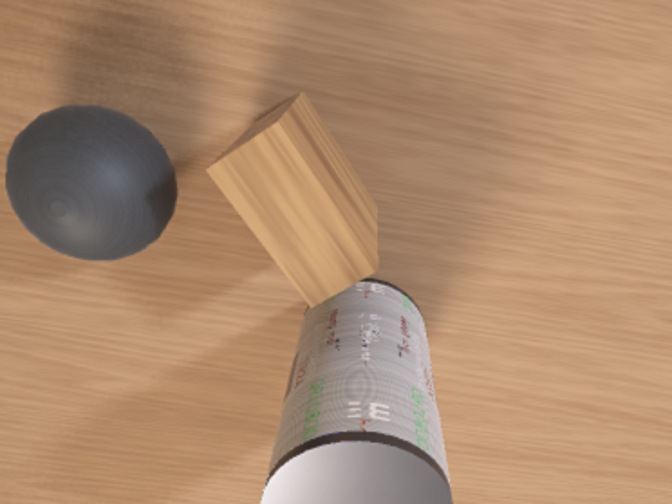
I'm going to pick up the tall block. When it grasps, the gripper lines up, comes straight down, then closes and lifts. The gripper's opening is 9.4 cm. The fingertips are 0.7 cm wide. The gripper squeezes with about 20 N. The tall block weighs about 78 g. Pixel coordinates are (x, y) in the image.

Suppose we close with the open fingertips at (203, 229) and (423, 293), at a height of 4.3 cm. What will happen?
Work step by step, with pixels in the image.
Way in: clear.
The fingers overlap it by 3.1 cm from their tips.
They meet a corner or a slope.
That's too steep for friction to hold.
Answer: It slips out as the fingers close.
